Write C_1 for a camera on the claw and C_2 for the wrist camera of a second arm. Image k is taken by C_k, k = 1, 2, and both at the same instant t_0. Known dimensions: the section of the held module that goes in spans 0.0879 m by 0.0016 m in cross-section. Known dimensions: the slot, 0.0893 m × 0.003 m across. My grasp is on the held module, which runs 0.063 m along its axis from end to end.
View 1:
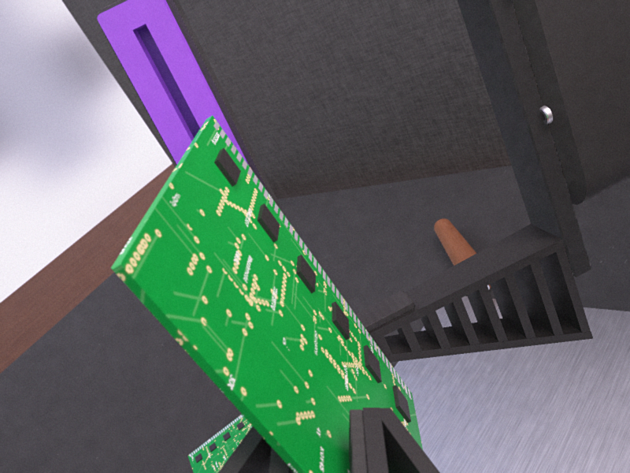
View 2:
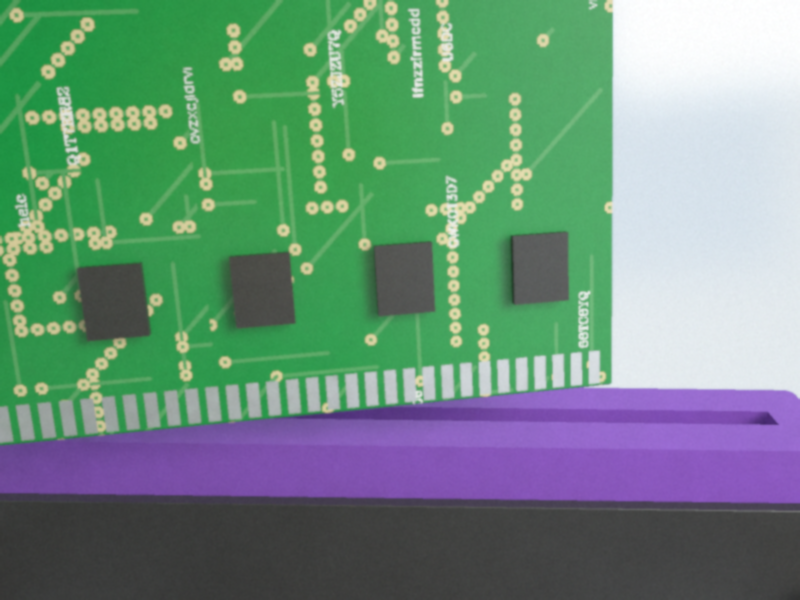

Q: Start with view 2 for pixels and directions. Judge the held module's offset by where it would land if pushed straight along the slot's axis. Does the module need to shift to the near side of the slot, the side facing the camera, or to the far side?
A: far

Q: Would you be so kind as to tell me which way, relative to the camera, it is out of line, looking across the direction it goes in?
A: Toward the camera

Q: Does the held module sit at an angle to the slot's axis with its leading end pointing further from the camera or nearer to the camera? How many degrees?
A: Nearer, 11 degrees

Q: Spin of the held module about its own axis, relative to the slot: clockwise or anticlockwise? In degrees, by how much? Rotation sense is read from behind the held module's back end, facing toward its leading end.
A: Anticlockwise, 8 degrees

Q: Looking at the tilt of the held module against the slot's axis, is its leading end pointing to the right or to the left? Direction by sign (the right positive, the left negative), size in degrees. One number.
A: 2

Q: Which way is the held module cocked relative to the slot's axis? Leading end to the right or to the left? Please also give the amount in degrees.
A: Right, 2 degrees

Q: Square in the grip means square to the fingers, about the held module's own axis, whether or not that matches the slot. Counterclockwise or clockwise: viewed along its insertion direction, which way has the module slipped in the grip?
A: It has slipped counterclockwise in the grip.

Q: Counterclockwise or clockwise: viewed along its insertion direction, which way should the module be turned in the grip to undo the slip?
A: It should be turned clockwise in the grip.
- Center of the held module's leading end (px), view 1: [321, 271]
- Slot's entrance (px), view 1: [236, 211]
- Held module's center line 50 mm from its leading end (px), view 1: [320, 428]
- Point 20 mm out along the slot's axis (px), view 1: [237, 239]
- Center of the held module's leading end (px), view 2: [197, 423]
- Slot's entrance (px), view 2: [398, 413]
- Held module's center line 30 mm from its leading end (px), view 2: [161, 121]
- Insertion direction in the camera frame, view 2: [-0.01, 0.92, 0.38]
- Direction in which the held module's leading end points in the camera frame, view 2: [0.05, 0.98, 0.21]
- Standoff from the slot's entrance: 5.6 mm
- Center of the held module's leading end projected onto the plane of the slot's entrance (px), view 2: [202, 469]
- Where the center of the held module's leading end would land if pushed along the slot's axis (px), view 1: [318, 263]

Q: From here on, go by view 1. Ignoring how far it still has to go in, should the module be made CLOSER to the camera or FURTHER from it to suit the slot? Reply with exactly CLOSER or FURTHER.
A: CLOSER

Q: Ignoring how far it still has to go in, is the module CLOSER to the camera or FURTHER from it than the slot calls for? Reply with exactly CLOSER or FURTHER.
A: FURTHER
